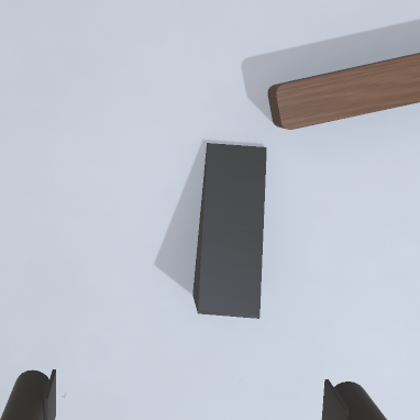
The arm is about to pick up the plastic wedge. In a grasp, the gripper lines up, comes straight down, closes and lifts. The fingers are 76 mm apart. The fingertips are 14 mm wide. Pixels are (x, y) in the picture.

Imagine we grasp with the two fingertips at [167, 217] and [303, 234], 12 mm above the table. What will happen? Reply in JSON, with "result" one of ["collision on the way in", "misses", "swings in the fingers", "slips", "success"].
{"result": "success"}
